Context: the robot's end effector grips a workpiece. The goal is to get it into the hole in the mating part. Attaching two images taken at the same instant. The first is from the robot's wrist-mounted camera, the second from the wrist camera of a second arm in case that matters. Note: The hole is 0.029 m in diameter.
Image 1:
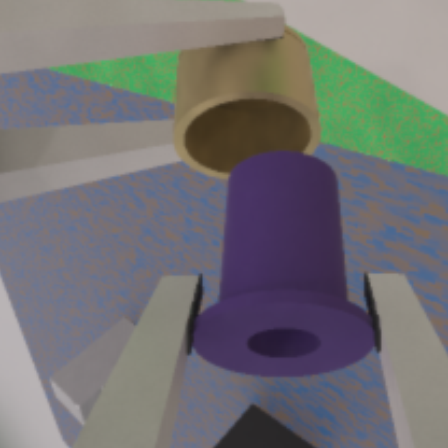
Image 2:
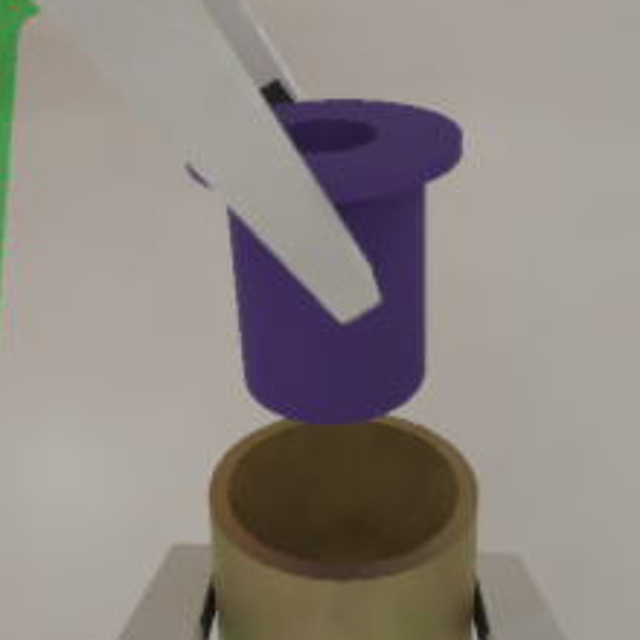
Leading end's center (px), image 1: (282, 184)
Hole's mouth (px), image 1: (248, 139)
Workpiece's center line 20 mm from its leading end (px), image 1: (283, 277)
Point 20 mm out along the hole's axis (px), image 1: (252, 221)
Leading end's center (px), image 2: (334, 367)
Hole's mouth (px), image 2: (342, 482)
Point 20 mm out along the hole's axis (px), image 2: (341, 338)
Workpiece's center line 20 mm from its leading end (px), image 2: (327, 226)
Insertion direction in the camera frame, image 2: [0.02, 0.96, 0.30]
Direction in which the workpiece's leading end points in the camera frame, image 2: [0.05, 0.93, 0.38]
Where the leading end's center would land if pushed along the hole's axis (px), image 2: (335, 450)
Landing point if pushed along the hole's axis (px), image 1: (278, 136)
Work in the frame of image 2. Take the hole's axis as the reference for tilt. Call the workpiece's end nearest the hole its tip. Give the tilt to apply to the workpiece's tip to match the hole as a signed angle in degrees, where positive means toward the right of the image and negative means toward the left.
-2°
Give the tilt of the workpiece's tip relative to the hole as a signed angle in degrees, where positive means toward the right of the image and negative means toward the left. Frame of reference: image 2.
+2°
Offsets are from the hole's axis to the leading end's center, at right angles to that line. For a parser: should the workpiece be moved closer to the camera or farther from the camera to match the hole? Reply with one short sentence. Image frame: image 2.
It should be moved closer to the camera.
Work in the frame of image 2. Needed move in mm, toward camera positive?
6.8 mm
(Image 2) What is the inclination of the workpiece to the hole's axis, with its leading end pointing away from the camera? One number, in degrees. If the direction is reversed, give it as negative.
5
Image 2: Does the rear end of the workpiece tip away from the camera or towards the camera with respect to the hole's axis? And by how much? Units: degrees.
5° towards
